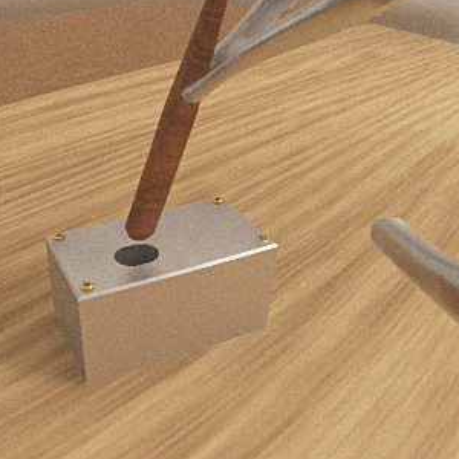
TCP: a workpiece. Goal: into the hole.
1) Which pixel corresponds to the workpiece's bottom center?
(137, 236)

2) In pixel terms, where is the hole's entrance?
(136, 254)

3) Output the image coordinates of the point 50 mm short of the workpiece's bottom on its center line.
(174, 128)

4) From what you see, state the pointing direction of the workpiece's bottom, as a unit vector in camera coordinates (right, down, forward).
[-0.26, 0.84, 0.48]

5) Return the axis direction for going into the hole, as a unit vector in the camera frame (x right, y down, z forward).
[0.05, 0.87, 0.49]

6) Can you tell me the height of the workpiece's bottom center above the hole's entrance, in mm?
9.9 mm

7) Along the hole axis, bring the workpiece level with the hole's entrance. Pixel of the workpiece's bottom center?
(137, 256)

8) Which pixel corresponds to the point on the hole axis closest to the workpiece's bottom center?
(136, 234)

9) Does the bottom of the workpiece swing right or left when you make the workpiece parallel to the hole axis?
right

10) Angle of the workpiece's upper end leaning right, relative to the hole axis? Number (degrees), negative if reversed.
17.7

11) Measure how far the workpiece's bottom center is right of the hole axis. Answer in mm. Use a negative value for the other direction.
0.4

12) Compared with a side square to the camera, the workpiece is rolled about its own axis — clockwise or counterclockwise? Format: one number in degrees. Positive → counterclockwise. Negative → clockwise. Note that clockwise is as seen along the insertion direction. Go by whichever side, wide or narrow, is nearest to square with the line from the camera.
35.5

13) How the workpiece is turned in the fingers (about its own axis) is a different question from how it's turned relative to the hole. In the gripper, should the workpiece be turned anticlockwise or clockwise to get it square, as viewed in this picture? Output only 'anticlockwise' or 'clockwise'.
clockwise

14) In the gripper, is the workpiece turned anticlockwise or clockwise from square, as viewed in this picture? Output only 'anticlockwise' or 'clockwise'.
anticlockwise
